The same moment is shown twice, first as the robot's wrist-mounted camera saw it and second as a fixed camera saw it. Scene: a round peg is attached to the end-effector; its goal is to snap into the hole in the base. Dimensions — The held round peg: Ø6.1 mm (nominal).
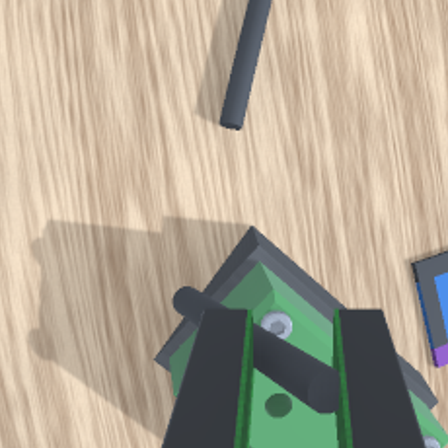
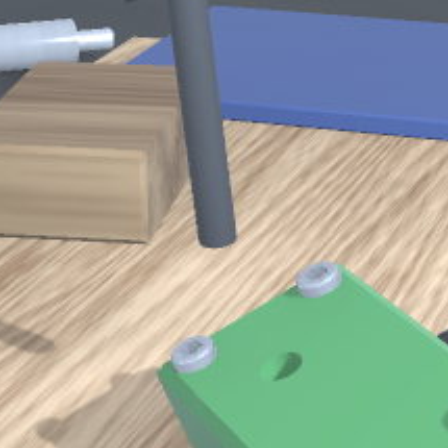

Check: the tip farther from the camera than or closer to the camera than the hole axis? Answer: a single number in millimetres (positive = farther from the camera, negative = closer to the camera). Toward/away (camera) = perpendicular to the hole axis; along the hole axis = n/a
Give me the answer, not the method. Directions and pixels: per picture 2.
35
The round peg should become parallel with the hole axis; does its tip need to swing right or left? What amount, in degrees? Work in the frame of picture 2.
Right, 15 degrees
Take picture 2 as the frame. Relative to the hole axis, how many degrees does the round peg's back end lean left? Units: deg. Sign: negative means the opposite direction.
-15
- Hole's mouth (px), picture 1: (278, 405)
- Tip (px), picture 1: (186, 300)
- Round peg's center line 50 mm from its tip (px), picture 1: (279, 361)
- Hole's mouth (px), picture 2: (281, 366)
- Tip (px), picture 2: (217, 239)
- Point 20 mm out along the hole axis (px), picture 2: (230, 254)
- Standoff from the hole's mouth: 5 mm
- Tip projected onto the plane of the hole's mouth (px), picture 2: (229, 264)
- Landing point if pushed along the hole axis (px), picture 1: (185, 292)
